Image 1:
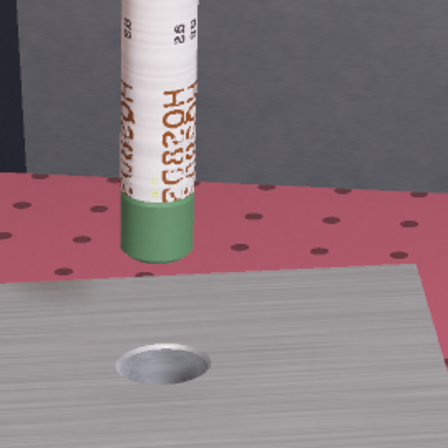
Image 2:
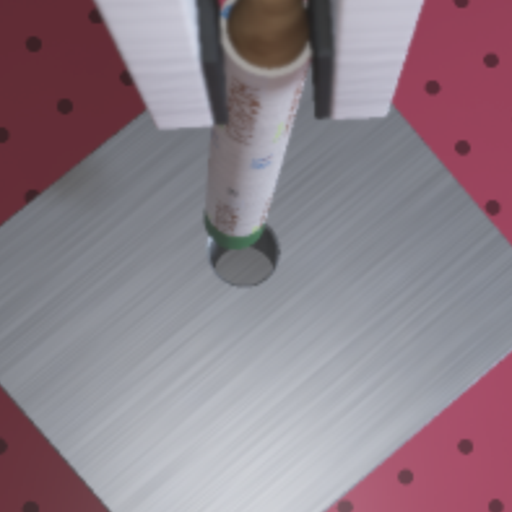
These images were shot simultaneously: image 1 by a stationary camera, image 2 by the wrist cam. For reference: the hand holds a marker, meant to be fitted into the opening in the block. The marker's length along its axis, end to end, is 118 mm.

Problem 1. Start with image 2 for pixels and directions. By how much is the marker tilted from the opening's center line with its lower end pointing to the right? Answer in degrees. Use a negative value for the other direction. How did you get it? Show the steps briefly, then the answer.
Lower end at (234, 221)
50 mm back along its center line: (247, 143)
If it were straight, that would be at (229, 142)
The difference has a component of 18.8 px to the right
At about 6.2 px/mm, that's 18.8 / 6.2 = 3.0 mm
Its tail end leans asin(3.0 / 50) = 3° that way, so its lower end points to the left
Final answer: -3

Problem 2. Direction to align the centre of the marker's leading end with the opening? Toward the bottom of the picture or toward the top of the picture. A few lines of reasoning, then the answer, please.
Lower end at (234, 221), opening at (243, 251)
Gap along the axis ≈ 20.0 mm
Pushed straight in, it lands at (235, 244)
Its miss has a component of 6.8 px toward the top of the picture
Scale that way ≈ 4.49 px/mm
Offset = 6.8 / 4.49 = 1.5 mm
Final answer: down

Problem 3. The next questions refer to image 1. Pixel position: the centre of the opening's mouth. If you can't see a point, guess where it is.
(163, 364)

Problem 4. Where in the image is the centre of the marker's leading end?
(156, 251)

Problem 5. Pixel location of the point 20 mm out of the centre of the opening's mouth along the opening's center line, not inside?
(159, 256)

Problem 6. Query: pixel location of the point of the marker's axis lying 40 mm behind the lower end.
(159, 29)

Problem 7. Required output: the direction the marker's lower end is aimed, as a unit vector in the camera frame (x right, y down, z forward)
[-0.07, 0.89, 0.44]

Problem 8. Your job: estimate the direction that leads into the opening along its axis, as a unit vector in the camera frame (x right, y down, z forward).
[-0.02, 0.91, 0.42]

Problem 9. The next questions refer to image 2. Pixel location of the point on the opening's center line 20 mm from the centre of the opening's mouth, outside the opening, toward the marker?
(242, 228)

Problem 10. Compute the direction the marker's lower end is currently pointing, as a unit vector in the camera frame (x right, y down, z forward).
[-0.17, 0.04, 0.99]

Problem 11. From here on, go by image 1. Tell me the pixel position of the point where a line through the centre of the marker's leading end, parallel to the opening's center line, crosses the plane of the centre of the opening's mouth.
(160, 358)

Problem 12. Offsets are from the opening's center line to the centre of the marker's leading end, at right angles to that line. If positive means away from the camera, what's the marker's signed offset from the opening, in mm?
+2.3 mm

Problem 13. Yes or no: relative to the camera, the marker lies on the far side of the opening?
Yes
